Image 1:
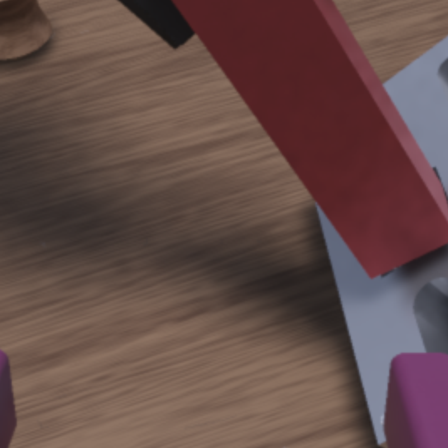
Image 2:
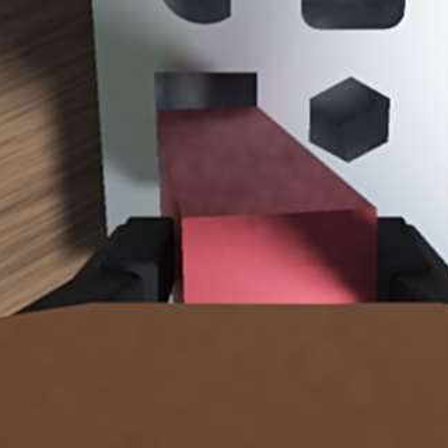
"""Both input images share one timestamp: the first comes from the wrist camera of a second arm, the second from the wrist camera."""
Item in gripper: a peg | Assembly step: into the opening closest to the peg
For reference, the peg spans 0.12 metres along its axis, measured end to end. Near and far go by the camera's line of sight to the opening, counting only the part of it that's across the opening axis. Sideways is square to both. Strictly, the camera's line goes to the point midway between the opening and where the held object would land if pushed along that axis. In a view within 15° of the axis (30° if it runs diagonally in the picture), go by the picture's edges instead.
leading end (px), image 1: [407, 231]
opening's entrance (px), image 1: [408, 221]
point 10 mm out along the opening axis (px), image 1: [391, 206]
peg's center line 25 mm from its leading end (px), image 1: [368, 172]
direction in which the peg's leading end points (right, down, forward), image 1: [0.55, 0.62, 0.56]
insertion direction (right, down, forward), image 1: [0.66, 0.40, 0.63]
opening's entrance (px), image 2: [207, 120]
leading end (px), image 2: [208, 157]
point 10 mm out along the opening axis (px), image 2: [204, 133]
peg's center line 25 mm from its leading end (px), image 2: [217, 175]
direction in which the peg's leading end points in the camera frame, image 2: [-0.15, -0.13, 0.98]
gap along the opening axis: 6.2 mm
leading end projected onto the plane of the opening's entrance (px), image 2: [210, 149]
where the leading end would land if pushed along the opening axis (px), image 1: [417, 240]

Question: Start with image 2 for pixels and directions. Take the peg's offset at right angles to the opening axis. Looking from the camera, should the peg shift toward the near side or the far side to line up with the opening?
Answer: Near side

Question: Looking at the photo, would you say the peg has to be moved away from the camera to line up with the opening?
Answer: No

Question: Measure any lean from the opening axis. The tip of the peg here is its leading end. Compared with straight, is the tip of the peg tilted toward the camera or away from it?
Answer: The tip is tilted 13.3° away from the camera.

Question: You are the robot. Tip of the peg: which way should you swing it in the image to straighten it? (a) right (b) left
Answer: a

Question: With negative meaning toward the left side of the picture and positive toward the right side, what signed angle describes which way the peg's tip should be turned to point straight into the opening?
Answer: +6.5°

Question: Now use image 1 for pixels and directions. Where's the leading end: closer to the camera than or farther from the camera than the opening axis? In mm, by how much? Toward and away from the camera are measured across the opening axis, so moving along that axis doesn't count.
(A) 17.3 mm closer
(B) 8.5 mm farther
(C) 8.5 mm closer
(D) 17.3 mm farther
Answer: C

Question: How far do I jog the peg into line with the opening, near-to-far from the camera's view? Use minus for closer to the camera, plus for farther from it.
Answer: +8.5 mm
